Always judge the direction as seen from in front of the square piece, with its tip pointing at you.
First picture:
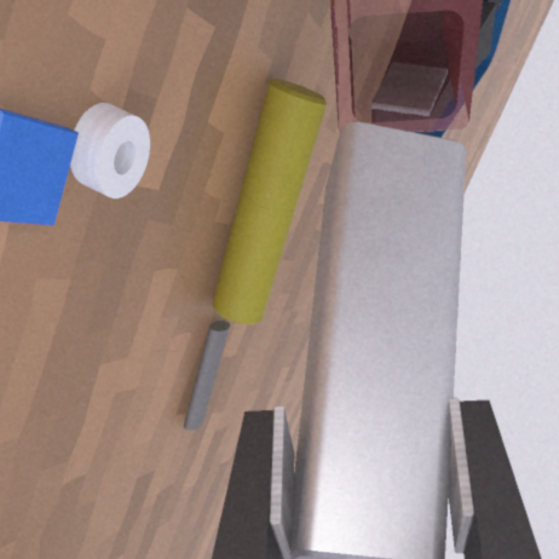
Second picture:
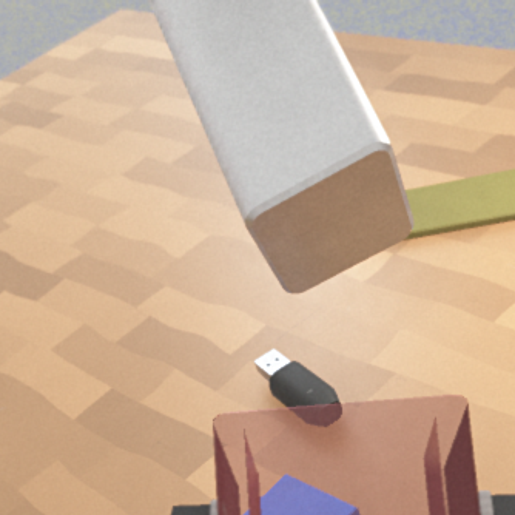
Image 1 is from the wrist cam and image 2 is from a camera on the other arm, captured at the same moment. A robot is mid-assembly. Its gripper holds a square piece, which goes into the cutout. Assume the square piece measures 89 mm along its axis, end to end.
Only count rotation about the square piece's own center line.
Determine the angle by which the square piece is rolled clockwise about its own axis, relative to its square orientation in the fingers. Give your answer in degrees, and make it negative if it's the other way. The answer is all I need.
-13
